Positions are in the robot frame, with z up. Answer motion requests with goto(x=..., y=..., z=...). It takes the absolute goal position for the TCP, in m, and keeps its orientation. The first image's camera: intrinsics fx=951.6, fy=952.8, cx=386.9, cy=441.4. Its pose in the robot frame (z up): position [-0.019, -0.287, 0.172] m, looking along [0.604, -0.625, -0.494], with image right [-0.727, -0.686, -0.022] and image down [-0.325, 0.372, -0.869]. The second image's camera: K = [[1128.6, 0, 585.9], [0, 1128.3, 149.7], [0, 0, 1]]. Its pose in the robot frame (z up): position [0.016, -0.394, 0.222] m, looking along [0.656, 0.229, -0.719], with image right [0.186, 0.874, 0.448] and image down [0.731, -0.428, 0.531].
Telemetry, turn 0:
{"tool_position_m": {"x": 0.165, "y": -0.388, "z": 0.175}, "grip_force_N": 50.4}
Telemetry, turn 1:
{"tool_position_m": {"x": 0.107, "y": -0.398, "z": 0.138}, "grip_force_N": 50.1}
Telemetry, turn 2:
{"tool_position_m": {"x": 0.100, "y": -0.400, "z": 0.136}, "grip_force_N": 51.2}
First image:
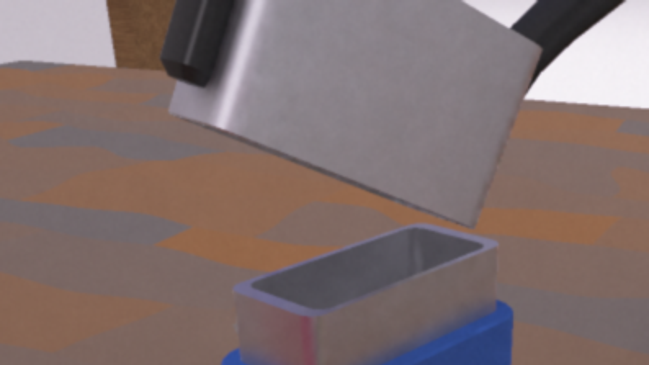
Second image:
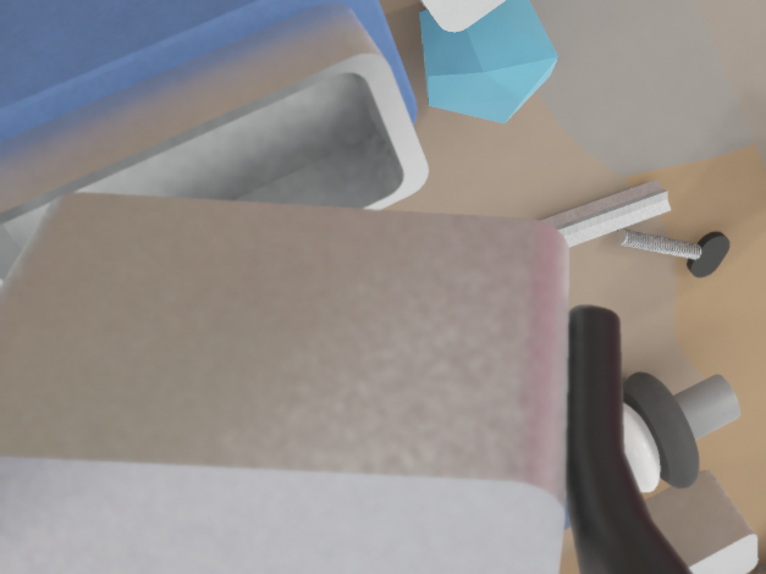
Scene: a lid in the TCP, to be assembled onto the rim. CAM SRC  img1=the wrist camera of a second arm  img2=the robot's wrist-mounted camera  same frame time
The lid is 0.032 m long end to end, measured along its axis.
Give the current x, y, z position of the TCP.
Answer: {"x": 0.100, "y": -0.400, "z": 0.136}

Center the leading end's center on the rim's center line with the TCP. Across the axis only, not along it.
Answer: goto(x=0.097, y=-0.407, z=0.136)

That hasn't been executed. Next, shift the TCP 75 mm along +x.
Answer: goto(x=0.175, y=-0.400, z=0.136)
